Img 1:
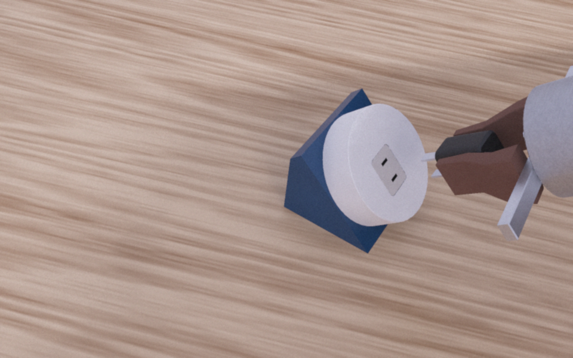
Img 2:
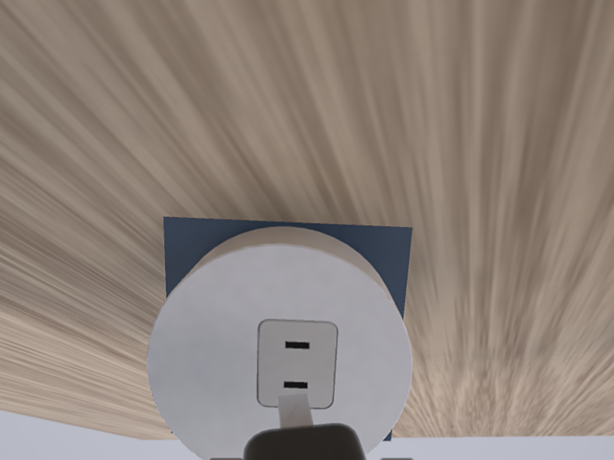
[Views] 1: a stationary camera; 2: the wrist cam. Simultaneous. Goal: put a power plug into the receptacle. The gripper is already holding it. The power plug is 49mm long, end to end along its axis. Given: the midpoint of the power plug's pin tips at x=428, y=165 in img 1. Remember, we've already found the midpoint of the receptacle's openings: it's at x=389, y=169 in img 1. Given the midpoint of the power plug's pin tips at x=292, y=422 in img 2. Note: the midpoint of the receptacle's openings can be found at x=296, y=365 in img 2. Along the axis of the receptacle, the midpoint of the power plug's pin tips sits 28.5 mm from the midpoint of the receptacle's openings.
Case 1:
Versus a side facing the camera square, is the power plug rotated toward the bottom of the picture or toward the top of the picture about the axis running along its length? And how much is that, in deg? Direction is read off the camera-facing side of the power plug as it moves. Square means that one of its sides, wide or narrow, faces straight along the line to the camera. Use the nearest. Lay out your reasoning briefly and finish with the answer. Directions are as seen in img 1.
Across its tip, its midline runs from x=422, y=156 to x=434, y=174
Square to the camera, that would run from x=427, y=154 to x=429, y=177
So it's rolled about 35° toward the bottom of the picture
Answer: Down, 35°

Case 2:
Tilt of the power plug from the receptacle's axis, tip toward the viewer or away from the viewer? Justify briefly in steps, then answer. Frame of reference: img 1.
If it were straight, the power plug would be seen about 55° from end-on
It's seen about 48° from end-on
Its back end leans 55 - 48 = 7° toward the viewer, so its tip points away from the viewer
Answer: Away

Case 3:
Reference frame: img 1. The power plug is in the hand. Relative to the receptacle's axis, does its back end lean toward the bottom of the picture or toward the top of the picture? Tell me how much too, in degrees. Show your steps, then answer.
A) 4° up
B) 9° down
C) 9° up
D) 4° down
Tip at x=428, y=165
10 mm back along its center line: x=441, y=164
If it were straight, that would be at x=442, y=162
The difference has a component of 1.2 px toward the bottom of the picture
At about 1.7 px/mm, that's 1.2 / 1.7 = 0.7 mm
Its back end leans asin(0.7 / 10) = 4° that way, so its tip points toward the top of the picture
Answer: D

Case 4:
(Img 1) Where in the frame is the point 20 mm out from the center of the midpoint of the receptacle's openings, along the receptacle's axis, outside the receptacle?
x=414, y=164

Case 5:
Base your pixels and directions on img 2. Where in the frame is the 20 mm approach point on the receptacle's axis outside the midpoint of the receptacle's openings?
x=293, y=410

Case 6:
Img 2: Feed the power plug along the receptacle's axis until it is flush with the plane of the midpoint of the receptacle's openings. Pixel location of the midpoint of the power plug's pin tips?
x=296, y=355

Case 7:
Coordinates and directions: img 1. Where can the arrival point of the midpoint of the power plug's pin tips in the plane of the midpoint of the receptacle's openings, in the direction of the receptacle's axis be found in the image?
x=391, y=173

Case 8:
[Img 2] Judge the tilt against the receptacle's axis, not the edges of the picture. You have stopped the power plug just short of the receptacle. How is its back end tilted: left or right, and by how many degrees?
Right, 8°

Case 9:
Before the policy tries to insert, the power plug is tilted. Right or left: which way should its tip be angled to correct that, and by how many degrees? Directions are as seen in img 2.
Right, 8 degrees
